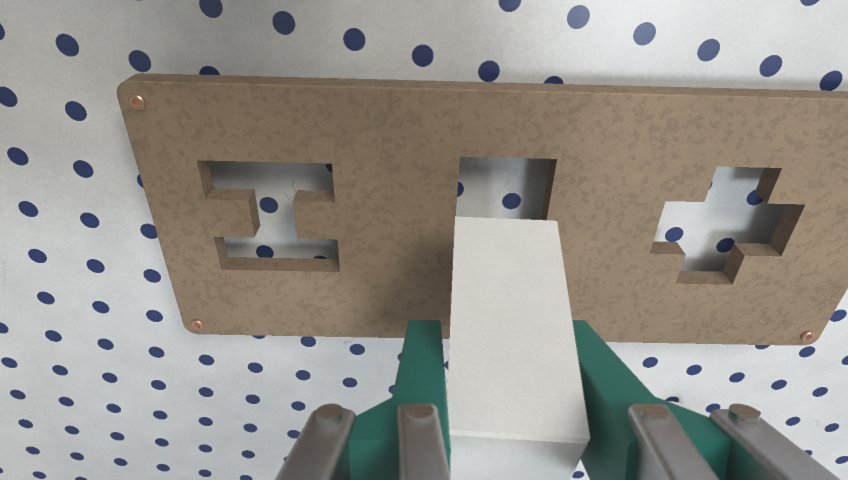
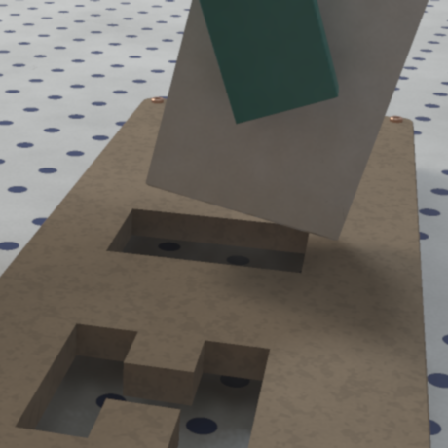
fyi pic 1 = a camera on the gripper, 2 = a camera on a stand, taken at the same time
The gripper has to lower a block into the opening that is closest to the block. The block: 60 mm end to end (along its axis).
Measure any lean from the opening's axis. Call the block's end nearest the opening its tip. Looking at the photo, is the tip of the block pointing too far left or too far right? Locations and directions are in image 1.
It's pointing too far right.
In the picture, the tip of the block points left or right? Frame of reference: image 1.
right
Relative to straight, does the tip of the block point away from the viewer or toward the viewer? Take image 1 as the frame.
toward
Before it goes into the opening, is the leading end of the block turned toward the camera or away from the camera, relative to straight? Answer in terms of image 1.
toward
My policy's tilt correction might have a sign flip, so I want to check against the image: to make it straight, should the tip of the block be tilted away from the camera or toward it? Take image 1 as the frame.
The tip should be tilted away from the camera.
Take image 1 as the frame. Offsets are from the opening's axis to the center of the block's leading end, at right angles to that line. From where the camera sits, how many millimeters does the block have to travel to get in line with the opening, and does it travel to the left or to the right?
4 mm, to the right
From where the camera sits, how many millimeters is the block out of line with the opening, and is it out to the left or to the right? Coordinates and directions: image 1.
4 mm, to the left
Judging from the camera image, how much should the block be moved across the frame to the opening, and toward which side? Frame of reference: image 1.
4 mm toward the right
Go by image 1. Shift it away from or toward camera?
Toward
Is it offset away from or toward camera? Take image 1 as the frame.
Away
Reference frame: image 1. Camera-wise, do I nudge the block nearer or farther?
nearer
